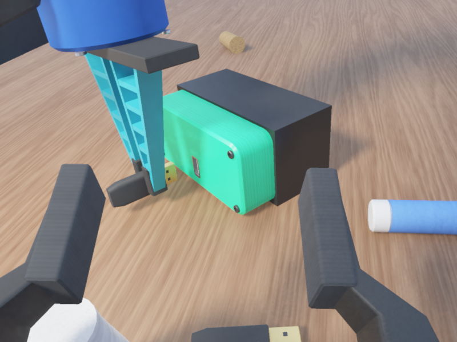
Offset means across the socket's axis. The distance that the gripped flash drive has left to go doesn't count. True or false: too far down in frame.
False

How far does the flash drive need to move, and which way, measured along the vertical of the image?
3.4 mm toward the bottom

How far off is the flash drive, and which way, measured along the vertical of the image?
3.4 mm toward the top

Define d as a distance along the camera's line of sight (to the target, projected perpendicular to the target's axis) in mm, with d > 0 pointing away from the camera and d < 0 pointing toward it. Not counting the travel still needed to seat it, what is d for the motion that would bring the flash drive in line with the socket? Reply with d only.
-6.3

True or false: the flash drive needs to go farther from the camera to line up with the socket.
False
